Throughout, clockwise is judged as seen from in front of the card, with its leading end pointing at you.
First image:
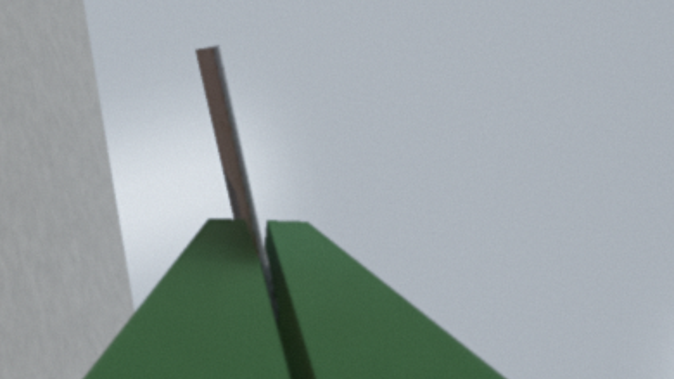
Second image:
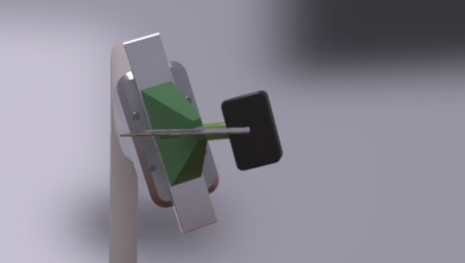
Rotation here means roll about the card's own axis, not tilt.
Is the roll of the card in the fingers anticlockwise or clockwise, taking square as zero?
clockwise
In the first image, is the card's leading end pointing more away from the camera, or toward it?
away
